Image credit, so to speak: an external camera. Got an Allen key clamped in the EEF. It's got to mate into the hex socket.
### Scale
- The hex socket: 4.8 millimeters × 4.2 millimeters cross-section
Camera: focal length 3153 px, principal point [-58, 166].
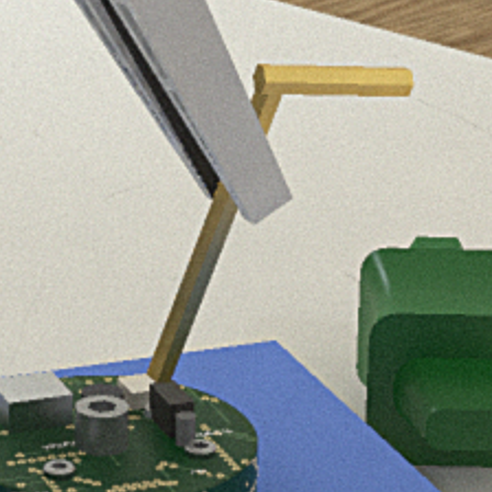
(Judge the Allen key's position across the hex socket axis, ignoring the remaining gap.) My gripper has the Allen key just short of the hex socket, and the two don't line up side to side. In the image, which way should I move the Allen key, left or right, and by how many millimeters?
Left, 8.7 mm

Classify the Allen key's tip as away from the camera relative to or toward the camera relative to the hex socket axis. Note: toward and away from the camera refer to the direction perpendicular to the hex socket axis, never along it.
away

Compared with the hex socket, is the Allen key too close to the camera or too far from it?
Too far

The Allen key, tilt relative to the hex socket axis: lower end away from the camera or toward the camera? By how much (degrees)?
away, 20 degrees

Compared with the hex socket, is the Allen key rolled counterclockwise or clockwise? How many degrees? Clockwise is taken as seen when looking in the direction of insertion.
Hard to tell from this view: probably between 8 degrees clockwise and 27 degrees counterclockwise. A closer look or another angle would help.

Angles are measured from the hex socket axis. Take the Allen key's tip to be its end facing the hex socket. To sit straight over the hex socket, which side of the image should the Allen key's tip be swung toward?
Right
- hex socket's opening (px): [102, 406]
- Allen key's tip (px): [159, 375]
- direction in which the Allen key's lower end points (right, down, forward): [-0.23, 0.74, 0.63]
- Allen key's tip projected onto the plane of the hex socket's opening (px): [158, 393]
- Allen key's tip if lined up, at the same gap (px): [102, 387]
